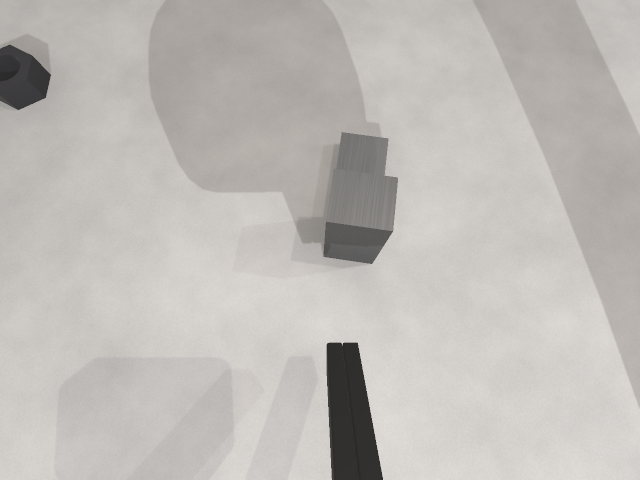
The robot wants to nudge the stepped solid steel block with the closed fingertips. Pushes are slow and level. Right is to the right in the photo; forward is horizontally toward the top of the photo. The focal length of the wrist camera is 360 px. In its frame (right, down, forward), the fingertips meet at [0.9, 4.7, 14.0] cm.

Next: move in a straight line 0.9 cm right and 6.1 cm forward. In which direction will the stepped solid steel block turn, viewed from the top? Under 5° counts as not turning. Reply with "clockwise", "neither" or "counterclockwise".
neither

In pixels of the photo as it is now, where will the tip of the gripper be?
[359, 213]
